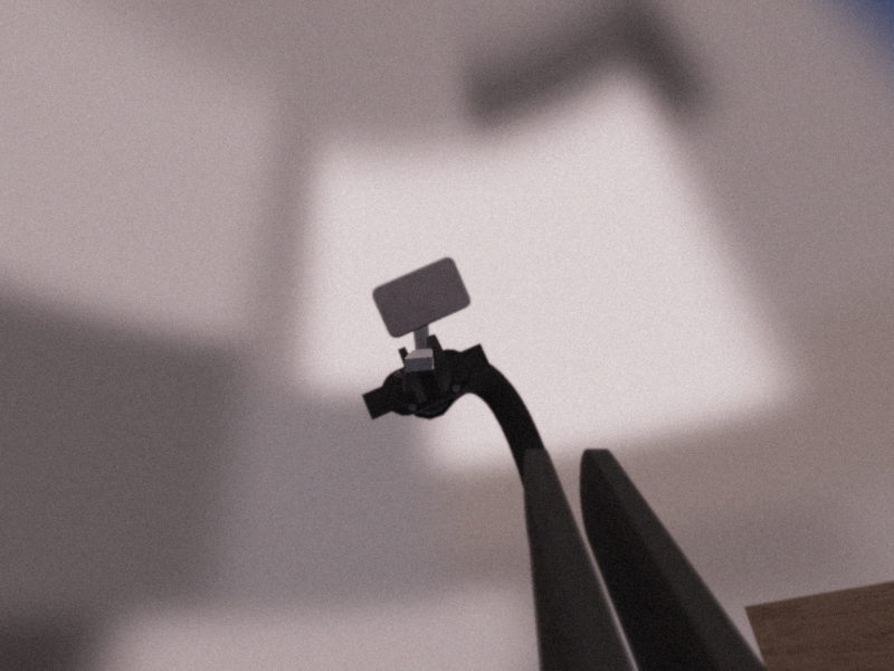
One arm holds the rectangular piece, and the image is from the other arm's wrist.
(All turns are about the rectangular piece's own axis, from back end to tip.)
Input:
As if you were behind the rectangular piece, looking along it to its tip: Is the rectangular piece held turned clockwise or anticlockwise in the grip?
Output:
anticlockwise
